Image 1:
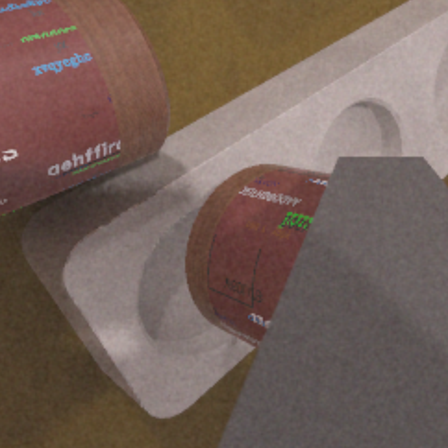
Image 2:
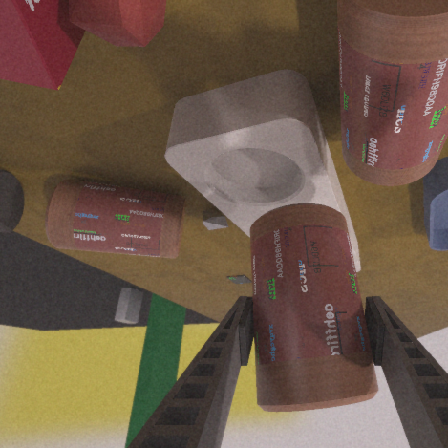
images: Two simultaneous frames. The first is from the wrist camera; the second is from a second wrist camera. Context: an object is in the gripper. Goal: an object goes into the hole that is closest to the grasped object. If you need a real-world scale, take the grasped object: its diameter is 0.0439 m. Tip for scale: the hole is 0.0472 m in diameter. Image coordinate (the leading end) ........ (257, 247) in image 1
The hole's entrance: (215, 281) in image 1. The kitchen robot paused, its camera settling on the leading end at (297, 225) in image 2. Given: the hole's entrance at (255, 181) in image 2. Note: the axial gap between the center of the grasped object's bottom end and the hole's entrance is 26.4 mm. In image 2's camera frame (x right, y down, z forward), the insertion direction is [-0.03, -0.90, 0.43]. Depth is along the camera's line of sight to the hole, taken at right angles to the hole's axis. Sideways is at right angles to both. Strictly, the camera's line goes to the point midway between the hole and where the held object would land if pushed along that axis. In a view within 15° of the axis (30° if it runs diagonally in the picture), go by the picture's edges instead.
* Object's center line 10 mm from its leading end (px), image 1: (283, 255)
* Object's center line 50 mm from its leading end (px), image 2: (311, 340)
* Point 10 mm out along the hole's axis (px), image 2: (255, 198)
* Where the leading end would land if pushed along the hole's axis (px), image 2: (296, 177)
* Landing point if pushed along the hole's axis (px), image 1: (200, 221)
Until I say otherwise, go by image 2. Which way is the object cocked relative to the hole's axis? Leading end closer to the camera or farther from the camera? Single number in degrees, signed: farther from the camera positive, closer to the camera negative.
-0.1
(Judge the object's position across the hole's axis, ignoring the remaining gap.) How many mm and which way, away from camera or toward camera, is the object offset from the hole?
4 mm toward the camera.
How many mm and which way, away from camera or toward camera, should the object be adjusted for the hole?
4 mm away from the camera.
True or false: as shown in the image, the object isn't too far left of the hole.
True
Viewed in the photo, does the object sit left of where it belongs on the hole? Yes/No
No
